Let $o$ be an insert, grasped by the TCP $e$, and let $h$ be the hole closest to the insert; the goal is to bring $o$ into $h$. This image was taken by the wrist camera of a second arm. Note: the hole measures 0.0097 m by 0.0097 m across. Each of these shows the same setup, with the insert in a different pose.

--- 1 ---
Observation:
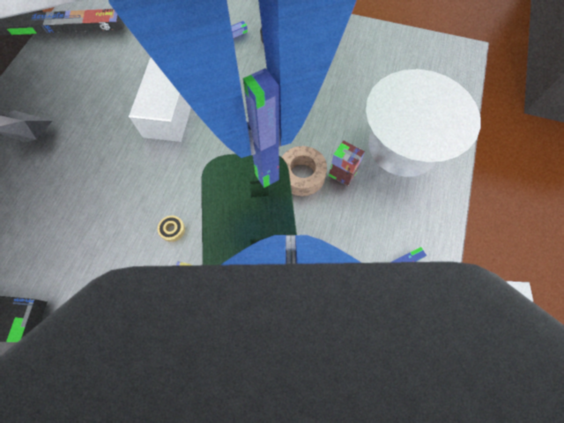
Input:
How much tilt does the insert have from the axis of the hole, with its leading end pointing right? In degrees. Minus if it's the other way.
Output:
-1
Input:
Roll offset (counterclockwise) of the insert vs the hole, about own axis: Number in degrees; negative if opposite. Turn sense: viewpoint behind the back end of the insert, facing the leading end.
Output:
26
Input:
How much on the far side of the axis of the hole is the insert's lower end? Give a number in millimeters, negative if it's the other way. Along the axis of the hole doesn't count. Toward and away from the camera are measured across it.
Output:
0

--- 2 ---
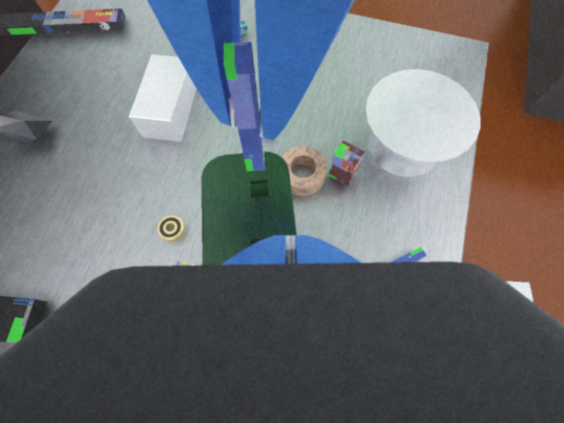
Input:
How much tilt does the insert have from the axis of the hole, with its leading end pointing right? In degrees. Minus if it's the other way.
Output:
0
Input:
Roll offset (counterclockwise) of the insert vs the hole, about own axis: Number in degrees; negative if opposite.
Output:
-2
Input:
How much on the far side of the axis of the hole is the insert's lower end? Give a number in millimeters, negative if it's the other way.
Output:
4

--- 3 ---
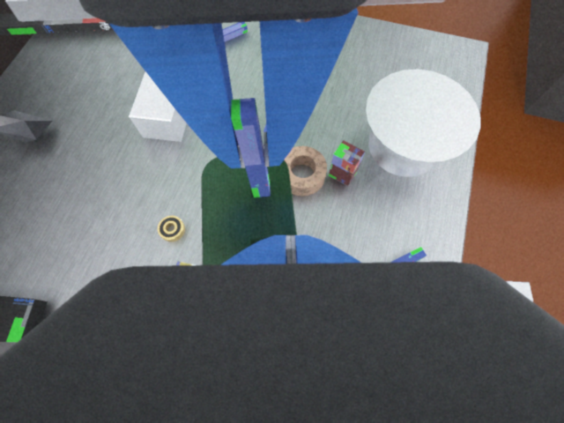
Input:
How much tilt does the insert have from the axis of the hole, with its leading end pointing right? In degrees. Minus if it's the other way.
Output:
2
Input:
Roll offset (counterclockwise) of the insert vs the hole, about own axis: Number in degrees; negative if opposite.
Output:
-2
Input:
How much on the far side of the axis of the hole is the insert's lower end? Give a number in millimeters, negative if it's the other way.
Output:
-1

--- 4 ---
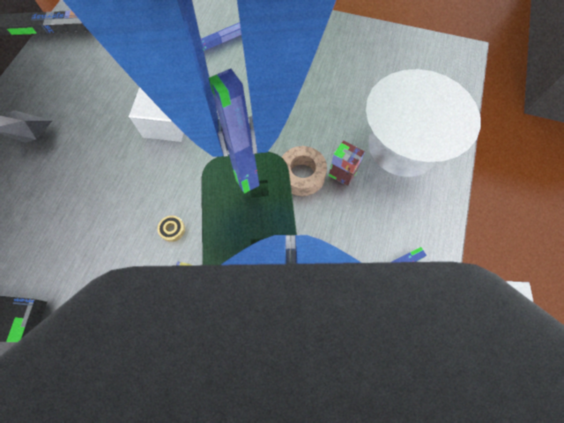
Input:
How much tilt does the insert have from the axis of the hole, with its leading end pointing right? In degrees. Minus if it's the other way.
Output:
0
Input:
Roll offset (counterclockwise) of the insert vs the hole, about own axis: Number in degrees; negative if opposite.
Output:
25
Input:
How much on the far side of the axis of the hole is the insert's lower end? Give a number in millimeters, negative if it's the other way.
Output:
-1

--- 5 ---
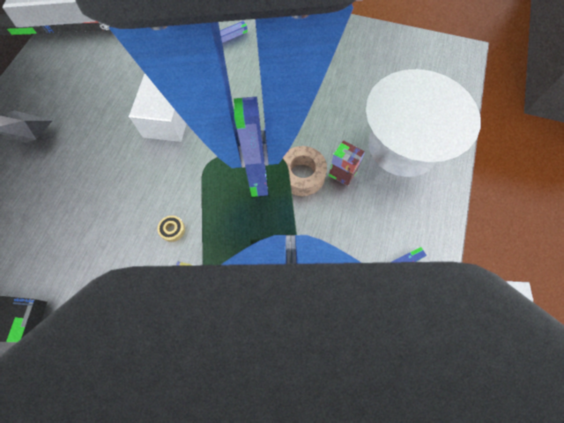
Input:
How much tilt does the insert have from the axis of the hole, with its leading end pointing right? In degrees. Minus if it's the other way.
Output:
0
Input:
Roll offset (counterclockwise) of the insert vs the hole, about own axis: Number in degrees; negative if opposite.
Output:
0
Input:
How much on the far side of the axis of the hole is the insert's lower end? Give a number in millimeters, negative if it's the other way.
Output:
0
